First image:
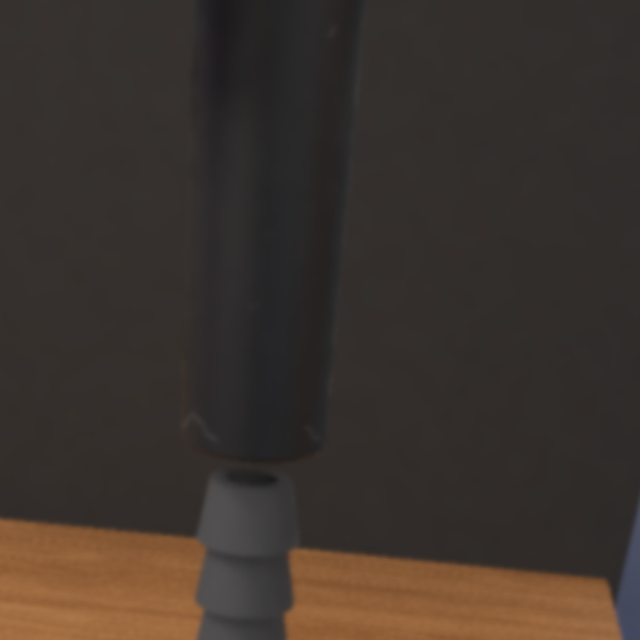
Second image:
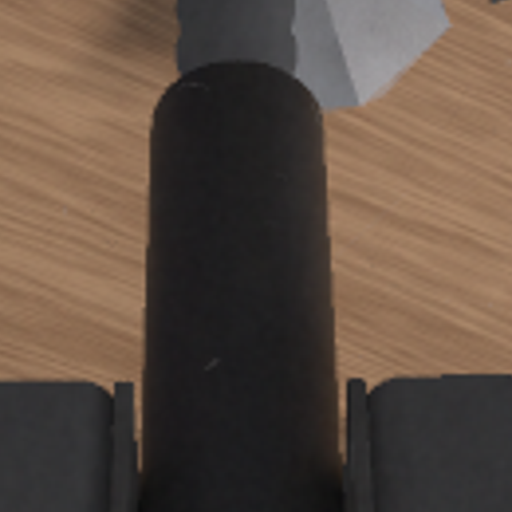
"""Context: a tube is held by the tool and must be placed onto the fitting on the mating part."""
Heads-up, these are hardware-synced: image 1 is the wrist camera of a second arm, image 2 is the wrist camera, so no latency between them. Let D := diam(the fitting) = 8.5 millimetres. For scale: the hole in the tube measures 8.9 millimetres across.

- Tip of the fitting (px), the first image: (251, 478)
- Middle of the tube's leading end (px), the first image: (253, 444)
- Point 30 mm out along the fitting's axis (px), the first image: (277, 33)
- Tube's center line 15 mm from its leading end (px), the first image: (265, 234)
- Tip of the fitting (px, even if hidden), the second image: (236, 100)
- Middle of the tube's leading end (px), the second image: (237, 126)
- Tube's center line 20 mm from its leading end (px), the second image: (239, 340)
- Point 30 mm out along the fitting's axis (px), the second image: (240, 429)
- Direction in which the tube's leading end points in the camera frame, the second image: [0.00, -0.74, 0.67]
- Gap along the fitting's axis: 2.7 mm
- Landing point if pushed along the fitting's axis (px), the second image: (236, 100)
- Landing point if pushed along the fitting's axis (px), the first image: (251, 478)
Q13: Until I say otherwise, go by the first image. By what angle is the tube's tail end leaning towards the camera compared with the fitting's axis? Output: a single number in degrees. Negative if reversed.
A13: 0
